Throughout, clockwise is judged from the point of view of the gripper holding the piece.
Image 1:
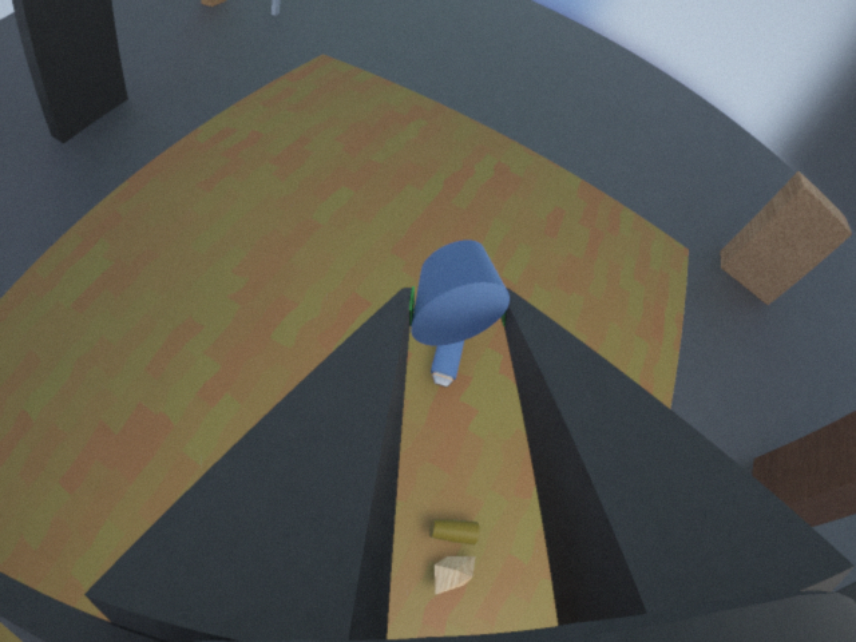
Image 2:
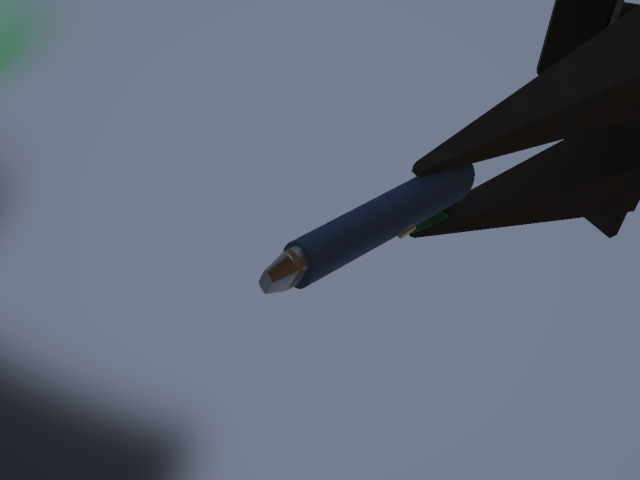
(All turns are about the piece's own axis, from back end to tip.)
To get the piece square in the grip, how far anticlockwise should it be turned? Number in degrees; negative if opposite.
-25
